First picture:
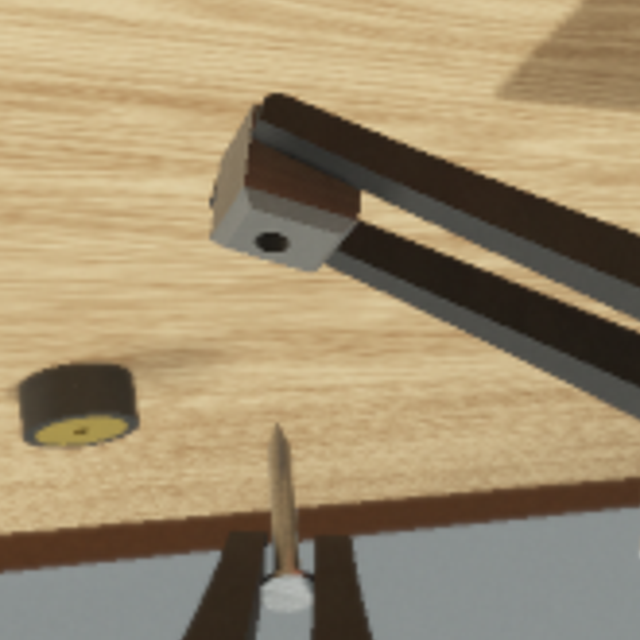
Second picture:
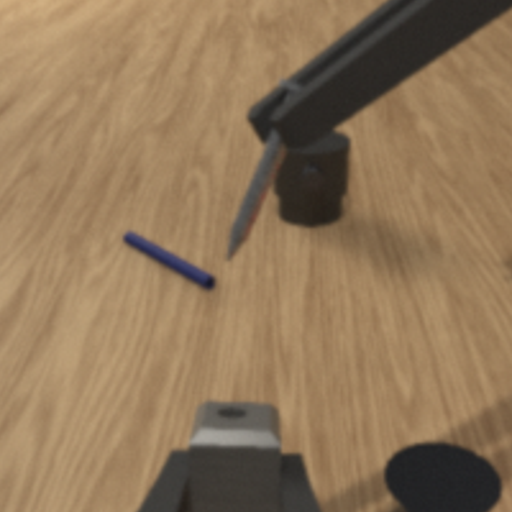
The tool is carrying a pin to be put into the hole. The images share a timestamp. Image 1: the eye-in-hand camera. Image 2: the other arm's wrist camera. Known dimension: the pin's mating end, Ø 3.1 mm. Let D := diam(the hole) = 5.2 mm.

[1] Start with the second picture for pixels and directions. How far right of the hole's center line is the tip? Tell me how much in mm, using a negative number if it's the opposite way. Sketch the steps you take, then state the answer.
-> Tip at (227, 261), hole at (232, 412)
Gap along the axis ≈ 26.5 mm
Pushed straight in, it lands at (223, 420)
Its miss has a component of 8.0 px left
Scale that way ≈ 5.98 px/mm
Offset = 8.0 / 5.98 = 1.3 mm
So: -1.3
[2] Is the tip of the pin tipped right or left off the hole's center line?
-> Left
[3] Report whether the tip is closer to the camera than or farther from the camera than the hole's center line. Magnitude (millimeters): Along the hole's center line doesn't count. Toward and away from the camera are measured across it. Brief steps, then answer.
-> The second picture: tip at (227, 261), hole at (232, 412)
The first picture: tip at (277, 423), hole at (272, 242)
Let g be the gap along the axis, d the offset away from the second picture's camera, and s the offset to the right in the second picture
s ≈ -1.3 mm
In the second picture it looks 23.4 mm out along the axis: 0.93 g + 0.35 d = 23.4
In the first picture it looks 3.2 mm across the axis (right is positive): -0.96 d + 0.28 s = 3.2
Solving: g = 26.6 mm, d = -3.7 mm
So: Closer, 3.7 mm
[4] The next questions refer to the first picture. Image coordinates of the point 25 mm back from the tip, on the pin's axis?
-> (287, 575)
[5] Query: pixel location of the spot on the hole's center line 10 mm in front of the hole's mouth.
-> (265, 304)
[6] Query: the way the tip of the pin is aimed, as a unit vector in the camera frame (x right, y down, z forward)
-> [-0.07, -0.69, 0.72]
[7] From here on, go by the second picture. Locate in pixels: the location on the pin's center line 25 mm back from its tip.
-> (294, 106)
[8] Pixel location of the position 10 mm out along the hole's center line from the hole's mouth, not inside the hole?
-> (233, 356)
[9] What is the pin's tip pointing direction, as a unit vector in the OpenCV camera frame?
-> [-0.40, 0.88, 0.26]
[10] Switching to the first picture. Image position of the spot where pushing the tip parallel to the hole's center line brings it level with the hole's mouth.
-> (293, 254)
